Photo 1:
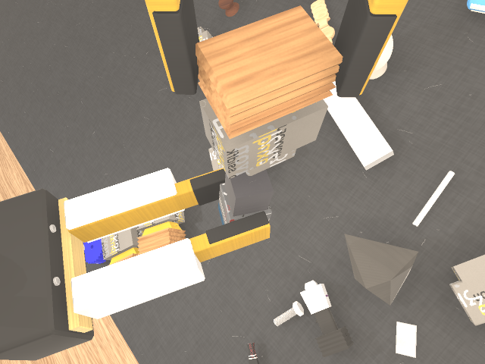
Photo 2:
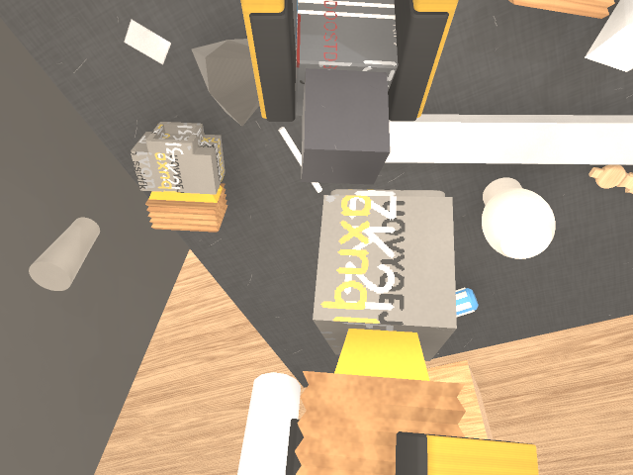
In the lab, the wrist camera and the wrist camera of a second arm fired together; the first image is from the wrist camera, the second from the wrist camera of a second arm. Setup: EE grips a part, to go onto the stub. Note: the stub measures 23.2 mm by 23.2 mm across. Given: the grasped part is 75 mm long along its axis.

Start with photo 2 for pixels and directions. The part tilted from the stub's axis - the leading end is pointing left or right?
Right
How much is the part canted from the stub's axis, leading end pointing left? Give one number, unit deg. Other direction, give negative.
-4
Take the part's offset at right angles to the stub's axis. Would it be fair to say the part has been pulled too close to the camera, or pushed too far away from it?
pushed
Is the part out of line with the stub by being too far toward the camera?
No
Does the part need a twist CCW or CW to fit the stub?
It needs a 12° twist CW.
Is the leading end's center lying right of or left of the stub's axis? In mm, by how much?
Right, 12.9 mm
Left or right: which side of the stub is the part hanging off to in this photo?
right
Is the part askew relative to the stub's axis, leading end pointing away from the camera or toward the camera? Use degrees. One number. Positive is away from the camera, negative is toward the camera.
8
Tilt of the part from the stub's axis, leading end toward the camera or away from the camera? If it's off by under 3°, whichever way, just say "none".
Away
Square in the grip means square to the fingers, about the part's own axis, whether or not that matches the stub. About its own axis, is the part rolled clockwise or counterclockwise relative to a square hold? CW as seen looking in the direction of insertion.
Counterclockwise
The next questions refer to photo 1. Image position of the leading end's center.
(259, 145)
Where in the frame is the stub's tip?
(249, 178)
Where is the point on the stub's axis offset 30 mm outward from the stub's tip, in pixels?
(255, 148)
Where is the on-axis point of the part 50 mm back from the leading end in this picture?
(264, 90)
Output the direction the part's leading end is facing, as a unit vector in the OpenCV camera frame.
[0.00, 0.41, 0.91]
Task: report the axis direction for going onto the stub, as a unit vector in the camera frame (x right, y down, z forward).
[-0.09, 0.51, 0.86]
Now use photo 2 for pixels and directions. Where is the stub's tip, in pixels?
(342, 168)
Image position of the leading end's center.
(386, 214)
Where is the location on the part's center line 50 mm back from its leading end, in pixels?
(381, 383)
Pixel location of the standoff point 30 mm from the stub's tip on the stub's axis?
(342, 269)
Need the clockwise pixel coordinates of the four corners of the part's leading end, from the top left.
(330, 188), (446, 189), (433, 235), (339, 232)
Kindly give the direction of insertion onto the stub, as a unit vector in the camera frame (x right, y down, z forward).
[0.01, -0.97, 0.26]
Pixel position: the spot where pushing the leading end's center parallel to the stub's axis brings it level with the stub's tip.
(385, 182)
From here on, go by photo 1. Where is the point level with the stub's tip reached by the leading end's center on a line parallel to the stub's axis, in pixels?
(257, 155)
